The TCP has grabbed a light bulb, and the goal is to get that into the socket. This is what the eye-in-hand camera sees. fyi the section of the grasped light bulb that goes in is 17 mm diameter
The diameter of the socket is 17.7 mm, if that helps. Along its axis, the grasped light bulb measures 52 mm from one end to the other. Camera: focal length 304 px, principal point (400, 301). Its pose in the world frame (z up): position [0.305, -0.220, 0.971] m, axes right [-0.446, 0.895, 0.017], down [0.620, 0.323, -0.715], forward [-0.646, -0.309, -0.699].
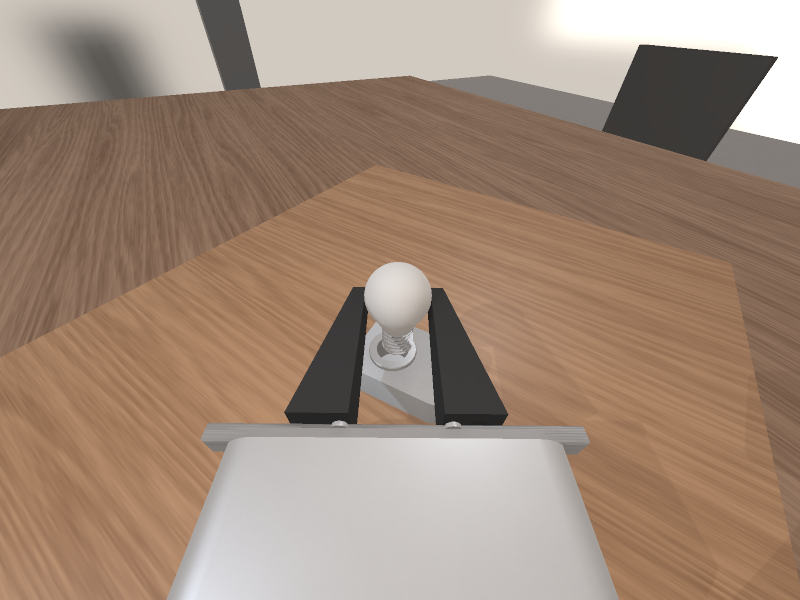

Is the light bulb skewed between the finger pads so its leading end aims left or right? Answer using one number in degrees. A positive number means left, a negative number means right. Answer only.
0

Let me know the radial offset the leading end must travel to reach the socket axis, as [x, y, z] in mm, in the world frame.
[3.3, -1.2, 0.0]

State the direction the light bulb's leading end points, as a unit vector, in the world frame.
[0.00, 0.00, -1.00]

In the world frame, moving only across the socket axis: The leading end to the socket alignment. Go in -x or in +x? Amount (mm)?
+x, 3.3 mm

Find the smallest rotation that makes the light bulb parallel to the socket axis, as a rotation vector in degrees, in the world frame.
[0, 0, 0]

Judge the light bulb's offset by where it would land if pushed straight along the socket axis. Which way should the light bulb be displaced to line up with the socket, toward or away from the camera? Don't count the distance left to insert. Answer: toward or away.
toward
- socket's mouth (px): (392, 348)
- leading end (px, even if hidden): (397, 343)
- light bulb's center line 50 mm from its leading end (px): (398, 273)
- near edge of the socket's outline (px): (392, 361)
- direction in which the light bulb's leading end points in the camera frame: [-0.01, 0.71, 0.70]
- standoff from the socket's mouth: 1.1 mm
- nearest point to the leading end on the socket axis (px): (392, 346)
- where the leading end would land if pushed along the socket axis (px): (397, 344)
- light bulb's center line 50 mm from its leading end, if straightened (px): (398, 273)
